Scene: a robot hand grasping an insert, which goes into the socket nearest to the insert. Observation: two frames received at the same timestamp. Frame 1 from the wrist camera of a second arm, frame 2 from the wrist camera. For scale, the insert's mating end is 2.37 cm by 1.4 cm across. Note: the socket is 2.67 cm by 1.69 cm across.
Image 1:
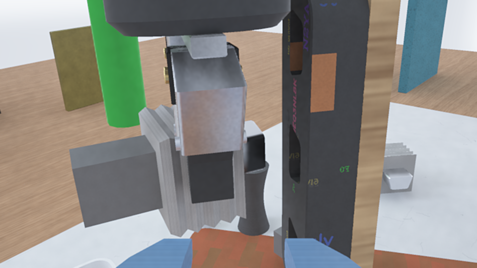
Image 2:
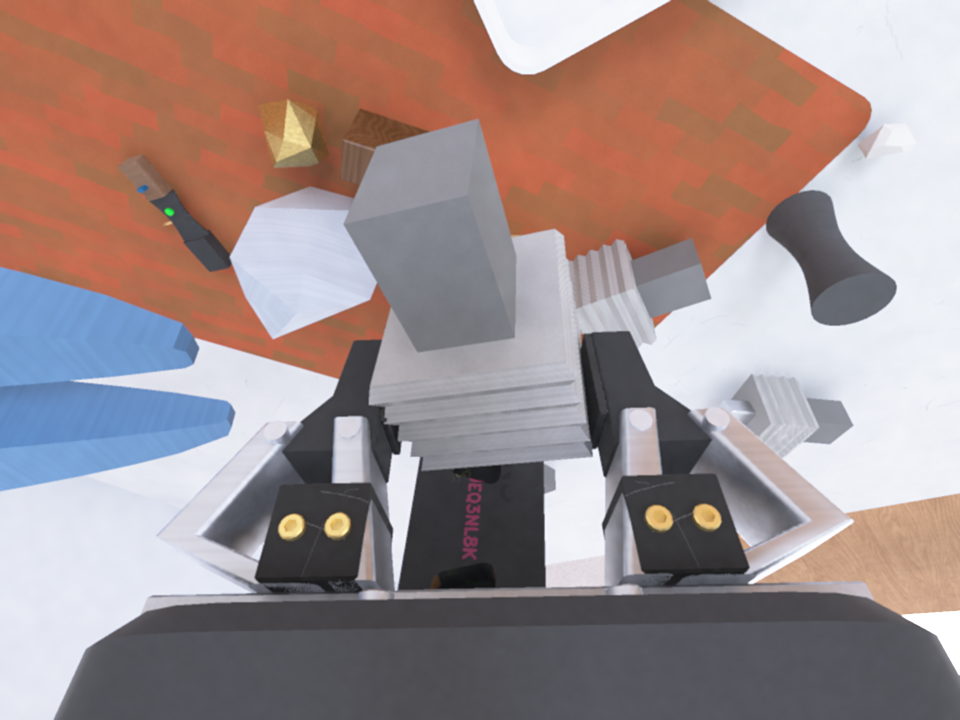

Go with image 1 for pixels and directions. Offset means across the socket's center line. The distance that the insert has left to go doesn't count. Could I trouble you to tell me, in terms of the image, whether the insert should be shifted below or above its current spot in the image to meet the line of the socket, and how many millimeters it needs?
Below, 6.2 mm
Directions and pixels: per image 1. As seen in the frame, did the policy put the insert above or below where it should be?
Above
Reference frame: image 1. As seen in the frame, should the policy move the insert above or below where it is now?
Below
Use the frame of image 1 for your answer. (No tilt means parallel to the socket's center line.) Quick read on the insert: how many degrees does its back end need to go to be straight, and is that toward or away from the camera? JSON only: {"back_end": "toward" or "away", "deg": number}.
{"back_end": "away", "deg": 12}
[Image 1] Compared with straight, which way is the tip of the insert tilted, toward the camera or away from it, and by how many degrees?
Away from the camera, 12°
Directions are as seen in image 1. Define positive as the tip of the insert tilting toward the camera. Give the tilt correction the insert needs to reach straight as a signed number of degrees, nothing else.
12
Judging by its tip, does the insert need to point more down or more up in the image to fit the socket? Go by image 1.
down
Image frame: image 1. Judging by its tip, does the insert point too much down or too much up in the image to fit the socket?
up
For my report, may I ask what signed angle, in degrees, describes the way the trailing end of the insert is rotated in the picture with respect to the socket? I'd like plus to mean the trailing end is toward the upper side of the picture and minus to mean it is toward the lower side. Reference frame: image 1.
-6°
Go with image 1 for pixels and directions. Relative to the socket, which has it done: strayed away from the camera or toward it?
away
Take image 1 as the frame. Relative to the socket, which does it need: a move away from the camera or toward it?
toward
